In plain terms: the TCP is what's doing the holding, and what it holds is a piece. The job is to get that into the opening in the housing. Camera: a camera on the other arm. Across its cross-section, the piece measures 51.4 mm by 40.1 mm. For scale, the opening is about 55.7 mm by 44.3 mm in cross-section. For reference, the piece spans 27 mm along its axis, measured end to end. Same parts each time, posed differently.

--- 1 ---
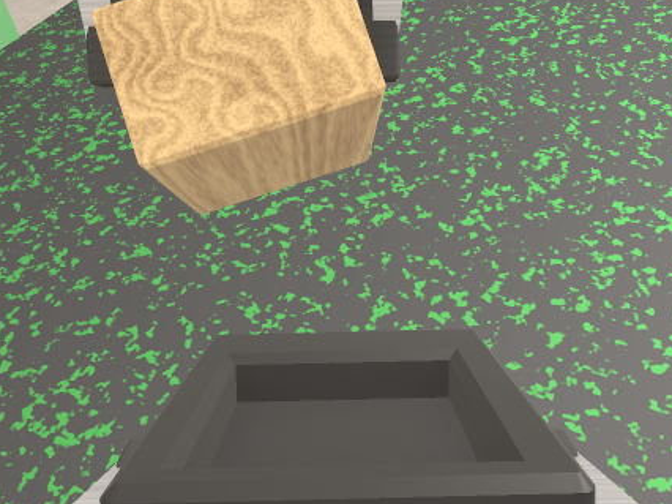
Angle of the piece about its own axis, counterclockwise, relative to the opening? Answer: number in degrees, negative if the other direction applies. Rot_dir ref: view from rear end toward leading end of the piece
3

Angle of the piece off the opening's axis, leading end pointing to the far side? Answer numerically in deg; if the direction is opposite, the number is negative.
-13
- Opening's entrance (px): x=342, y=394
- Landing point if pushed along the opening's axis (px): x=283, y=367
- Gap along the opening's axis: 39.2 mm

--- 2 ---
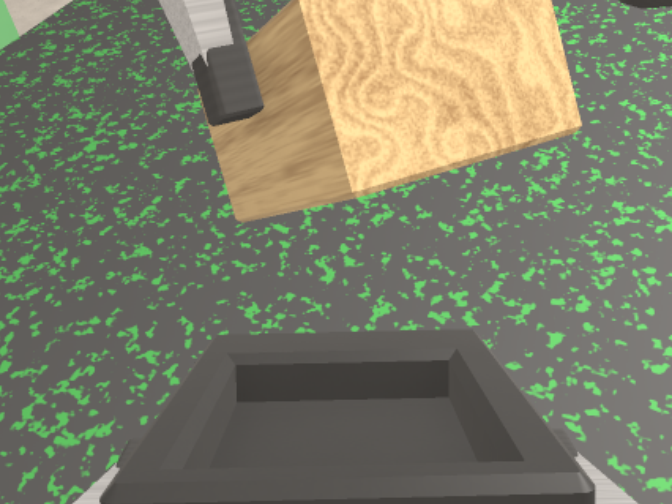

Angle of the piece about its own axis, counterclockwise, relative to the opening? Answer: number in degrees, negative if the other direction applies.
26

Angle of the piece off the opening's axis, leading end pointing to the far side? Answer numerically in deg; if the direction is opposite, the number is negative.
-1
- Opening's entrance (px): x=342, y=394
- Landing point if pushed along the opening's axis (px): x=392, y=386
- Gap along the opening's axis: 35.8 mm

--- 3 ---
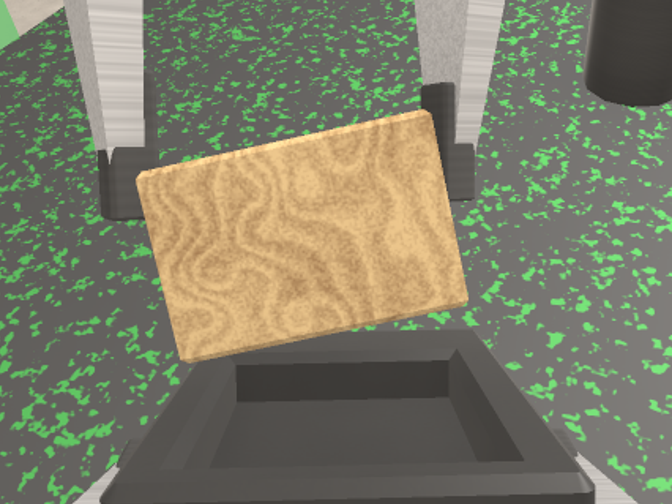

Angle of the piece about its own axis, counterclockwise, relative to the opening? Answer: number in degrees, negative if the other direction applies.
-2

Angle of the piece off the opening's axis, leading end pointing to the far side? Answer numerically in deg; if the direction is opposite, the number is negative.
-1
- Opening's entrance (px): x=342, y=394
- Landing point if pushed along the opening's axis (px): x=335, y=393
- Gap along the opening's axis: 16.1 mm
